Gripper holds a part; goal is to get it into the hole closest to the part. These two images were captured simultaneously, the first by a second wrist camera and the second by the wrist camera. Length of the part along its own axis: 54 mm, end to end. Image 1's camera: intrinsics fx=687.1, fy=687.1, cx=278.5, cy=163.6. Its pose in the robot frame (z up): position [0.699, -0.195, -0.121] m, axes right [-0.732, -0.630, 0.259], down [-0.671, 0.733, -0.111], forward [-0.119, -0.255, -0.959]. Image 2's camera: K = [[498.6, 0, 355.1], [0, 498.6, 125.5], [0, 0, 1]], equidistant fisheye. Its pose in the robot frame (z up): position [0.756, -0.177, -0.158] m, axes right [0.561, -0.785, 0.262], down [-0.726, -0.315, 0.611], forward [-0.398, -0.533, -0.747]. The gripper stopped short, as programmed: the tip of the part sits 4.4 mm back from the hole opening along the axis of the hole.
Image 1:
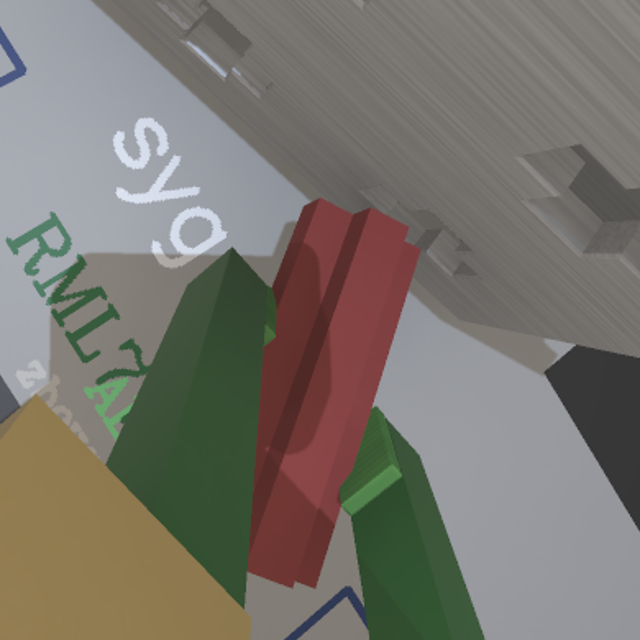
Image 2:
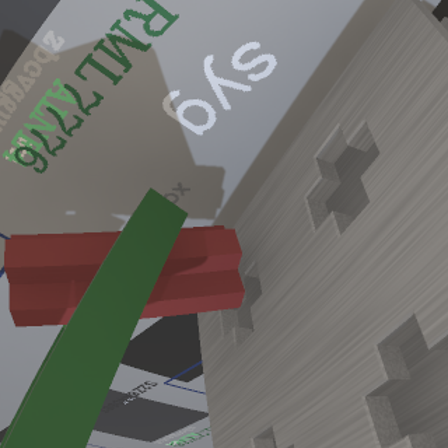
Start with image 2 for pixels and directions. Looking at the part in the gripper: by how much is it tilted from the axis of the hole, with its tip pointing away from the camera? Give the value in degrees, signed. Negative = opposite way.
-7

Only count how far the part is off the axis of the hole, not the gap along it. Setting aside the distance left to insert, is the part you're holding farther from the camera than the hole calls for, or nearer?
Nearer

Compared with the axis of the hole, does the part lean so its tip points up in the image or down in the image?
Up

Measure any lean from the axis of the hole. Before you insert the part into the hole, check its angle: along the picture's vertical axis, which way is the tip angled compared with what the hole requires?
Up

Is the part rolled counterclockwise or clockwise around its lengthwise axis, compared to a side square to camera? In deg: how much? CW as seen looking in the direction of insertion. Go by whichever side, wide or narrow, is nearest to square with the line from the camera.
34° counterclockwise
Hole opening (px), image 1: [418, 233]
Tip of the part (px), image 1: [361, 227]
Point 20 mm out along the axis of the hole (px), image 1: [346, 328]
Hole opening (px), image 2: [238, 300]
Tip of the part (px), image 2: [231, 265]
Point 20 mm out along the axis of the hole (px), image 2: [163, 286]
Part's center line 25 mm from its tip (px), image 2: [130, 274]
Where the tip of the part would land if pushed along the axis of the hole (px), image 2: [247, 268]
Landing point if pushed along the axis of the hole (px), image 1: [376, 208]

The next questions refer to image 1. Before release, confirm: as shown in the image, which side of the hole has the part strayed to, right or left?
Left

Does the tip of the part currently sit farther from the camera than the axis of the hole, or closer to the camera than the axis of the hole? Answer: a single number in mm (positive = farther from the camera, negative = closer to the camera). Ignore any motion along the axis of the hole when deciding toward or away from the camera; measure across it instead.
+3.0

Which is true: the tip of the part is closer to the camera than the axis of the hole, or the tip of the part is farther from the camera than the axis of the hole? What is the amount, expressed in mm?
3.0 mm farther
